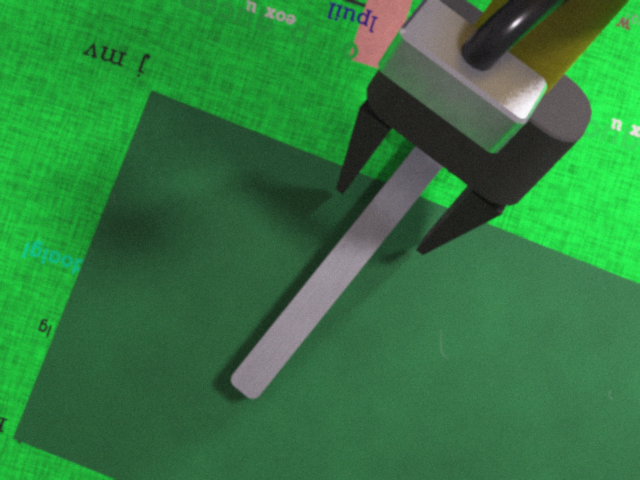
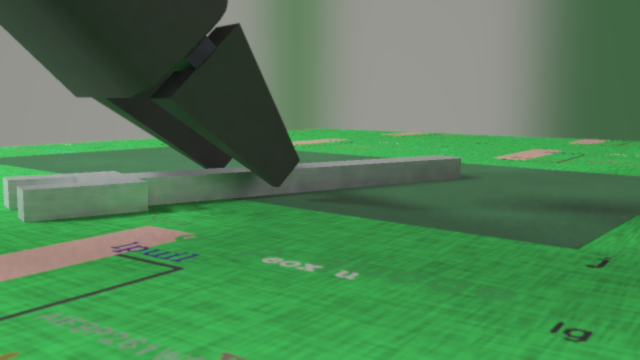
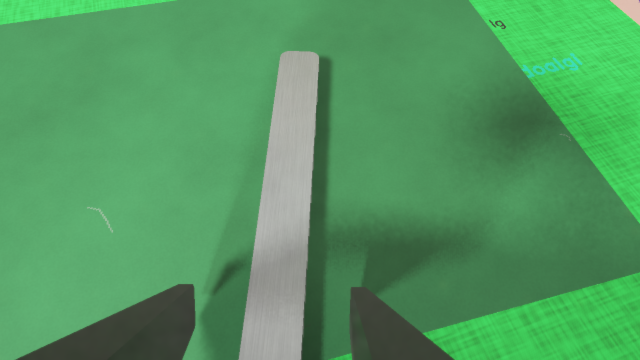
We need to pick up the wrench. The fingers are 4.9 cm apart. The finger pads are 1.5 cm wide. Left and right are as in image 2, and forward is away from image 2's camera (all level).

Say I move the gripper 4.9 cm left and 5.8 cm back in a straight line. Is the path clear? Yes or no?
No
